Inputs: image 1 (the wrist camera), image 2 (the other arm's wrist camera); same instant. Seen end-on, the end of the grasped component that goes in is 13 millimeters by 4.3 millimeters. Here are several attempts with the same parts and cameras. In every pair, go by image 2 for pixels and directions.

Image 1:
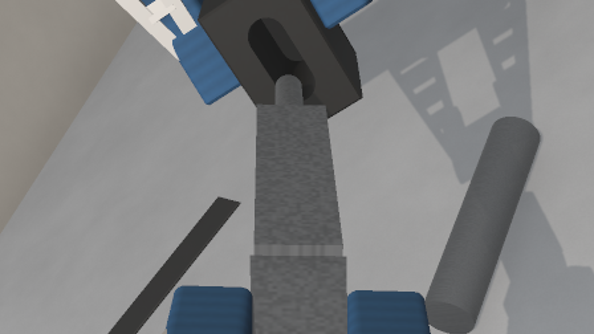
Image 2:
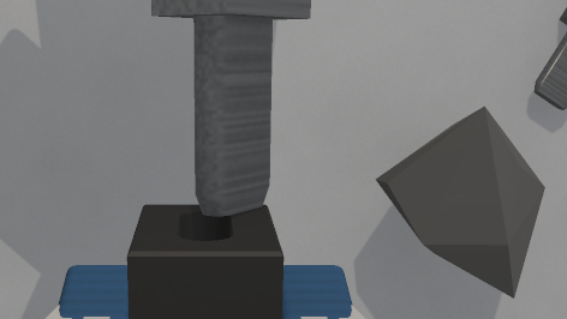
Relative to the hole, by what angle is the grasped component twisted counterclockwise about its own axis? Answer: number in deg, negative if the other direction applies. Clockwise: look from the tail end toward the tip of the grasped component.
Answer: -34
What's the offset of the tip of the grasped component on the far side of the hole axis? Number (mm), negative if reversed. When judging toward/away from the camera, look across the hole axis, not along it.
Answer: 7.0
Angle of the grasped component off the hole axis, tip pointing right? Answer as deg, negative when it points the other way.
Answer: 0

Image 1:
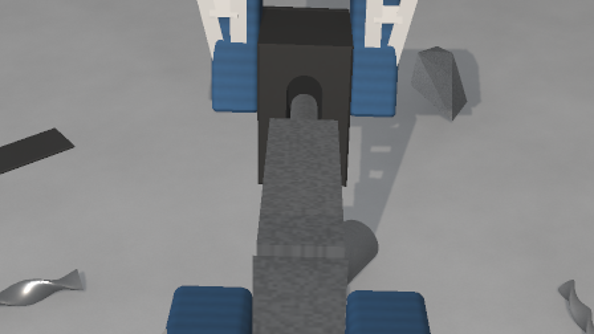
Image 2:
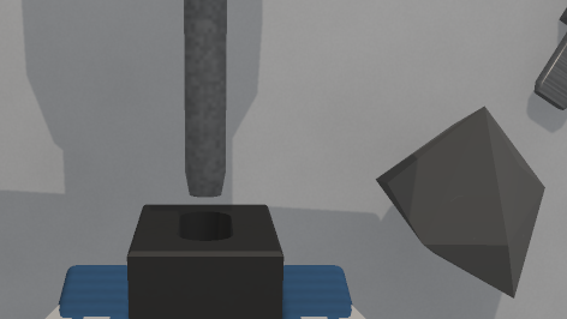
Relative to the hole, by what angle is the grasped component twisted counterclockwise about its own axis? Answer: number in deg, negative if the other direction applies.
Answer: 0
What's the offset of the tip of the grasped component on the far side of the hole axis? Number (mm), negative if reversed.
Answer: 0.0
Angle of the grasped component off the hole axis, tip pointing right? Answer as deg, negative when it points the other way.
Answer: 0

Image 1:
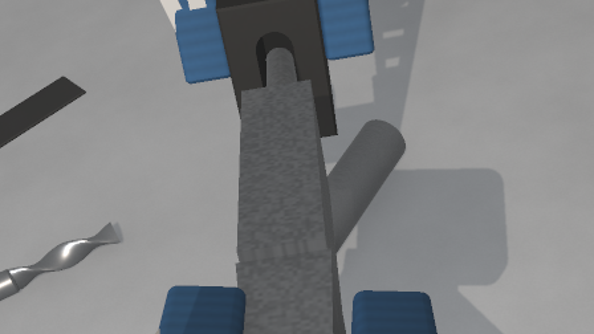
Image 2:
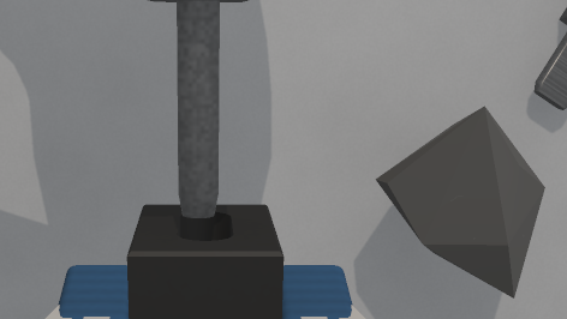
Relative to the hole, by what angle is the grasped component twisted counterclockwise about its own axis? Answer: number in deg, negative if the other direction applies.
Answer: 0
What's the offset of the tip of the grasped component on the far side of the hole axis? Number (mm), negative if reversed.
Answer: -0.1
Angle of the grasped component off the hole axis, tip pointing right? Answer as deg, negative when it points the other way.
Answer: 0

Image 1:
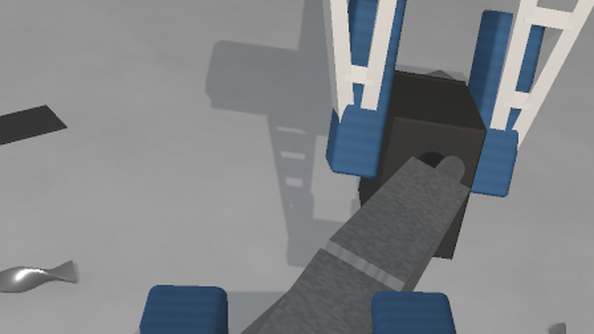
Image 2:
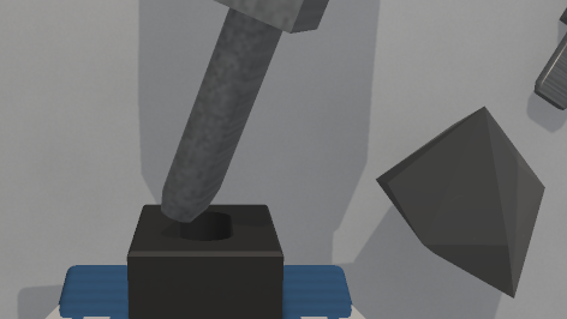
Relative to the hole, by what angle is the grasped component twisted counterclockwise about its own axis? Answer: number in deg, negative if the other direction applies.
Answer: -14
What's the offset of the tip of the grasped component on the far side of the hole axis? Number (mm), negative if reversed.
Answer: -2.3
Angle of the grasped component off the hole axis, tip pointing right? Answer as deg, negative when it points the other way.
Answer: -21

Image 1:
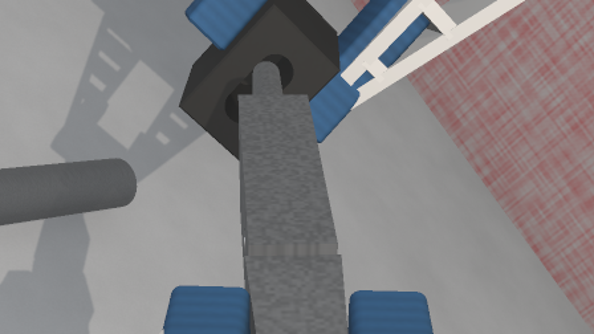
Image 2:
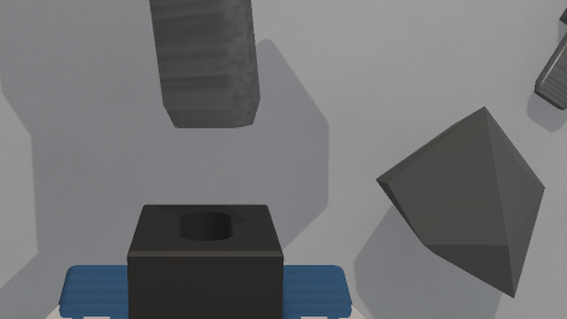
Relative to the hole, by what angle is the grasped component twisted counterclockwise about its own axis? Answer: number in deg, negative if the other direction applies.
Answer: 43
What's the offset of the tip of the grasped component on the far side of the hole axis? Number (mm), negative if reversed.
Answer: -3.2
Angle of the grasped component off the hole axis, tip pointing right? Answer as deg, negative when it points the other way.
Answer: 7

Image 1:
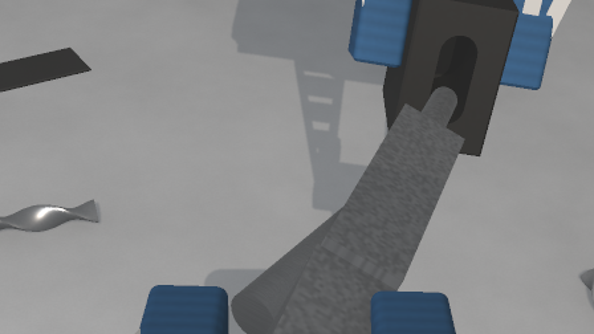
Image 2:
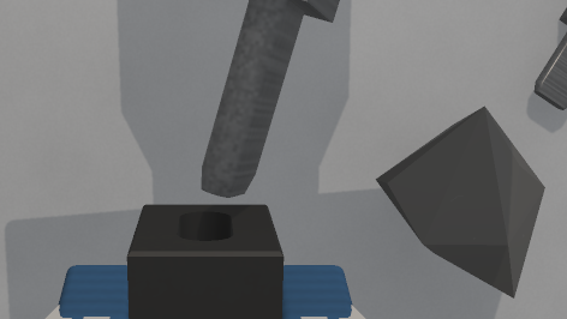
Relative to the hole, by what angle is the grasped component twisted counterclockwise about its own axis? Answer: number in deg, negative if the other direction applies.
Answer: -17
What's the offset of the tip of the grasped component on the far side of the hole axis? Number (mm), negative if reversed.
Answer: 5.3
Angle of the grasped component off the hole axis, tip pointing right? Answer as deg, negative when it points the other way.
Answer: -16
